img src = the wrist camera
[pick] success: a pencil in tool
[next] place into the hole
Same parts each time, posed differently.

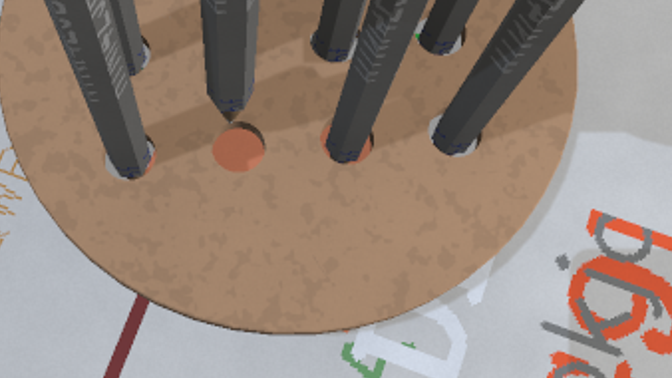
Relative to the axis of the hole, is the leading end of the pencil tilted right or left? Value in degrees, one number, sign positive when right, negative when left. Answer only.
0

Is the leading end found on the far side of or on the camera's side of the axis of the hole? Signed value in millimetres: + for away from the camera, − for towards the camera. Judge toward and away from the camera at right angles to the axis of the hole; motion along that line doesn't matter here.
+5.2

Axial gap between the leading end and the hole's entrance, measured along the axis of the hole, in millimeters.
2.7 mm

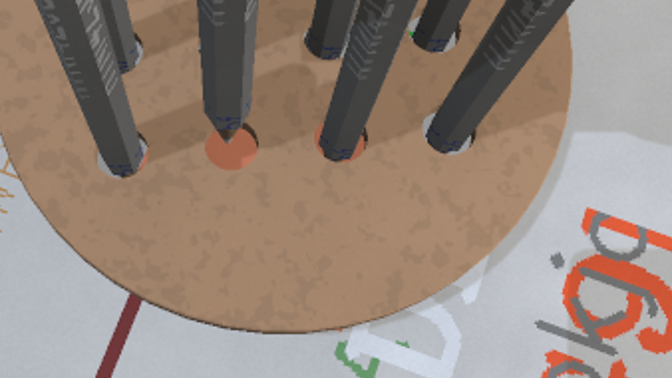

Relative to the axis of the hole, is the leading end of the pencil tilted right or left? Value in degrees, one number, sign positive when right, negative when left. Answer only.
0

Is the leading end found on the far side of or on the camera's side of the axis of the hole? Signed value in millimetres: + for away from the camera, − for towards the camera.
+0.2

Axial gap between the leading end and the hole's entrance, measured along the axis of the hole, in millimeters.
1.2 mm

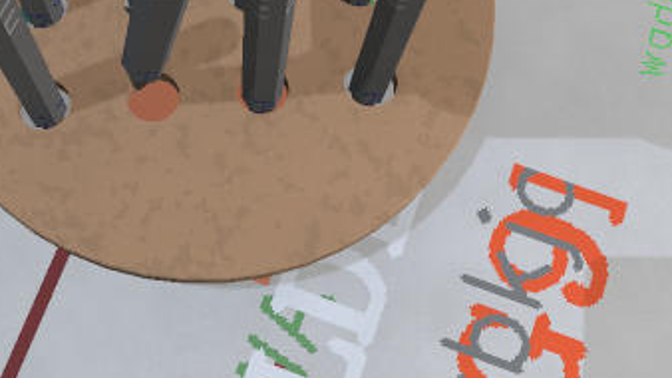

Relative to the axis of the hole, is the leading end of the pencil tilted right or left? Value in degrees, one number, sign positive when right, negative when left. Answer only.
-8

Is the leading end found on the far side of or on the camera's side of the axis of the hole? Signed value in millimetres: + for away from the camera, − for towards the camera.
+2.0

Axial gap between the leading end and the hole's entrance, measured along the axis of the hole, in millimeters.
1.4 mm

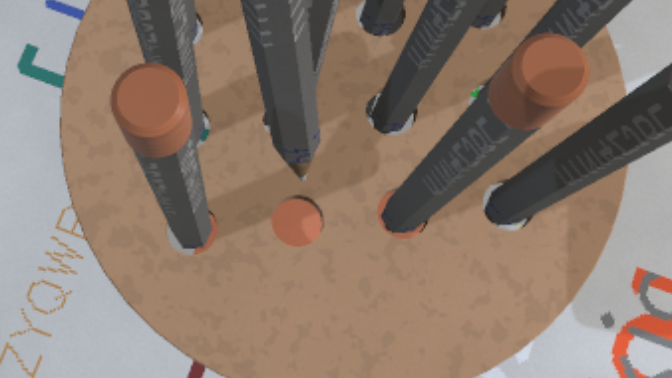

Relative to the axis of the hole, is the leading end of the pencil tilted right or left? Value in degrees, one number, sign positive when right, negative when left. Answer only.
+7

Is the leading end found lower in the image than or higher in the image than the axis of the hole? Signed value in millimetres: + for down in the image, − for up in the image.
-7.4

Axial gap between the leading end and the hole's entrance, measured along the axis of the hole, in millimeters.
Unclear from nearly end-on: roughly 0 to 25 mm. A look from the side would help.

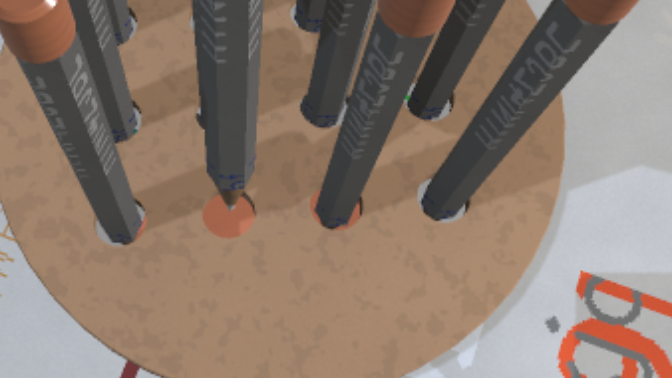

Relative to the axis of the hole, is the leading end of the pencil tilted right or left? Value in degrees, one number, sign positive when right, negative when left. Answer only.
0

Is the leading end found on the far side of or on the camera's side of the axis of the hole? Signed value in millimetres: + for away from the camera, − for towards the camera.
-1.8

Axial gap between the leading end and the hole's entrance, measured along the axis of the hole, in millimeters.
9.2 mm

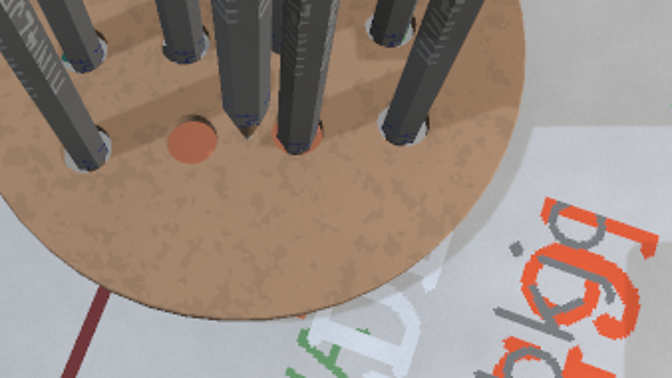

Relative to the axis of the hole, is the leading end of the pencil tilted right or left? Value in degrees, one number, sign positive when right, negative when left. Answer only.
0

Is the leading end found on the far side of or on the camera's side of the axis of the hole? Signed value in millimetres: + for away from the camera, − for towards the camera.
-4.5

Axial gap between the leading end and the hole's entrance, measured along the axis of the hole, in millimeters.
8.1 mm

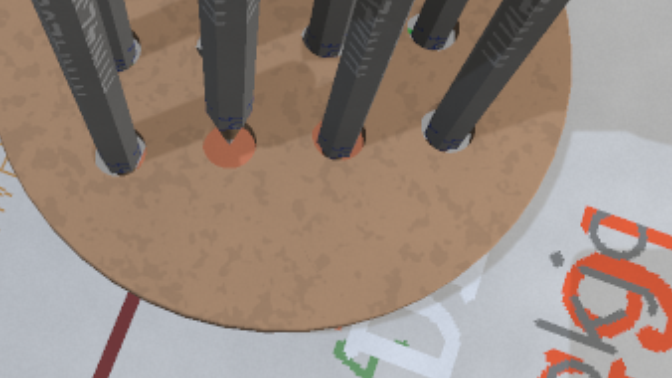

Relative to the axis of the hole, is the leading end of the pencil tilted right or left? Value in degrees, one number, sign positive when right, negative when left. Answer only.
0

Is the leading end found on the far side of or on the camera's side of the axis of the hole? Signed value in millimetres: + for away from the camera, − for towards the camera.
0.0

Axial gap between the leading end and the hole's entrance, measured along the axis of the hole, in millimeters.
0.4 mm

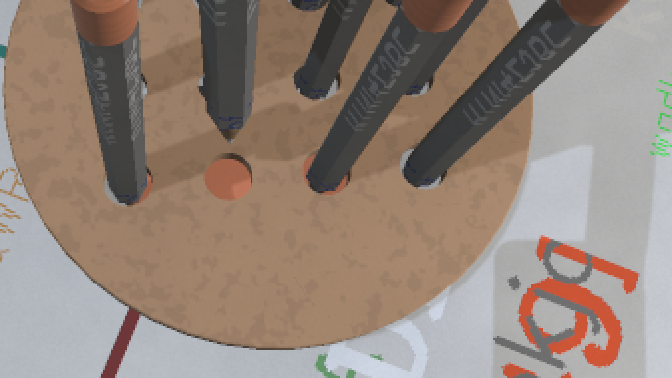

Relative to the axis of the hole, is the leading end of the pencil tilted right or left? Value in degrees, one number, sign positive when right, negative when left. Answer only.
+4

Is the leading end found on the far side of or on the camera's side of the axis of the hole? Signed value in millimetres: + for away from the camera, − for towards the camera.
+1.4

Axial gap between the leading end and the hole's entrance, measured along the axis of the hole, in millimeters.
24.6 mm
